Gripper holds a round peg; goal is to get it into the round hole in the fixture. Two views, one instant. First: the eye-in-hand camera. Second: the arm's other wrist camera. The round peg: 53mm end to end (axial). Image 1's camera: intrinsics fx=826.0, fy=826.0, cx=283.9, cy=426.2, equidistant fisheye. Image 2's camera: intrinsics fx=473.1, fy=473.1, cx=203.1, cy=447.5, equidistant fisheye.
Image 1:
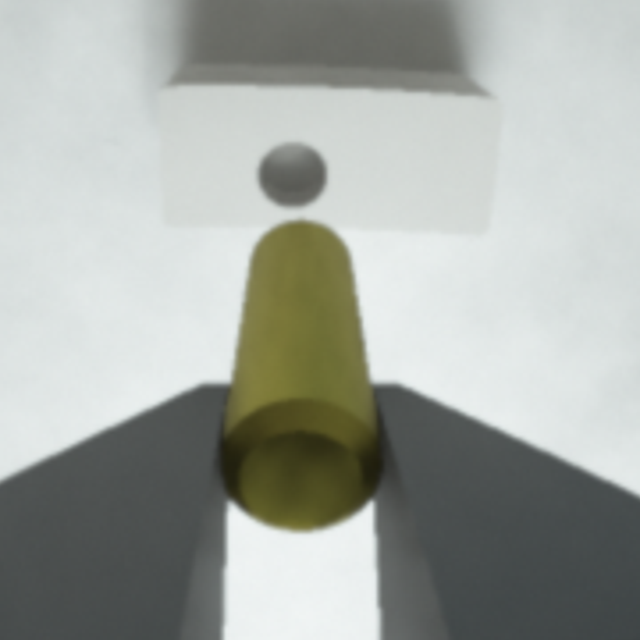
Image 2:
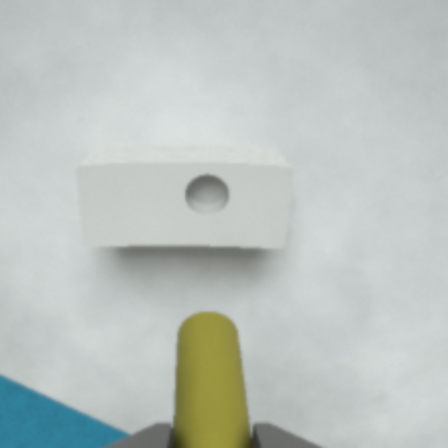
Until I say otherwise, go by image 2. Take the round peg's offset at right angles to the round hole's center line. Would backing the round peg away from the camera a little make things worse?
Yes
